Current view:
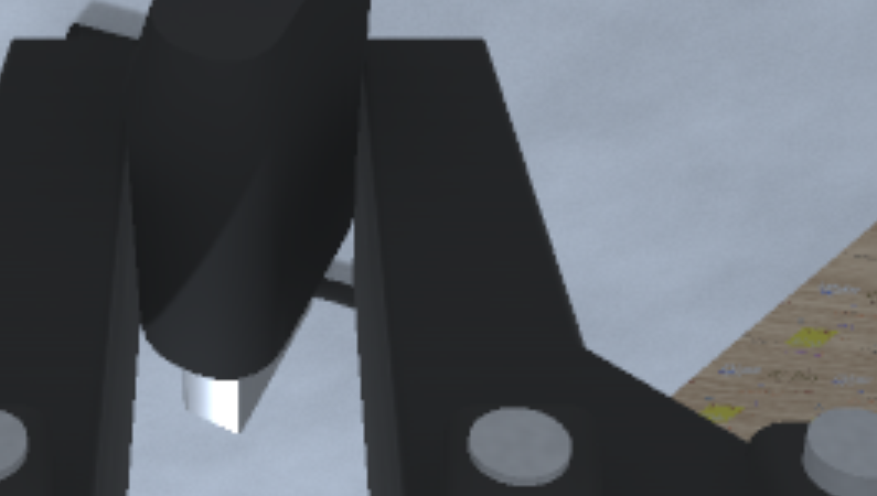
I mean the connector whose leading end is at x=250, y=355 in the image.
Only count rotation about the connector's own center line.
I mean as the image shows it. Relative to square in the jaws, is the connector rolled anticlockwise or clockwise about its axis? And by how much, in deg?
Clockwise, 27°
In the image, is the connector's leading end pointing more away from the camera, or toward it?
Away
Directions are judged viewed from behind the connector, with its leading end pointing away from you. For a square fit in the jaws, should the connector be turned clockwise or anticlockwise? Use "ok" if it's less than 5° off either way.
Anticlockwise
